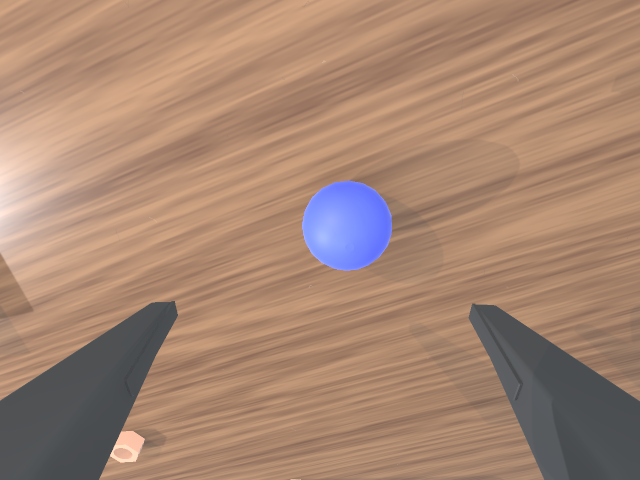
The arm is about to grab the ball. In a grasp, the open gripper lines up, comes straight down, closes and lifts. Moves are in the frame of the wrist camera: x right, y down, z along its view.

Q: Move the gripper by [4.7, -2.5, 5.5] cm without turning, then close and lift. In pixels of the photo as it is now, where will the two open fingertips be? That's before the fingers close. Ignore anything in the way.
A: [340, 224] and [527, 226]

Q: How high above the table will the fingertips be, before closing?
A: 2.0 cm

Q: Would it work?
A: No

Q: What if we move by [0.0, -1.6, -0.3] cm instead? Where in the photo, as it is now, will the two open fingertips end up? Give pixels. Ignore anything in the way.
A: [171, 248] and [475, 250]

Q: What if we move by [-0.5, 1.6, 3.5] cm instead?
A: [201, 334] and [417, 336]
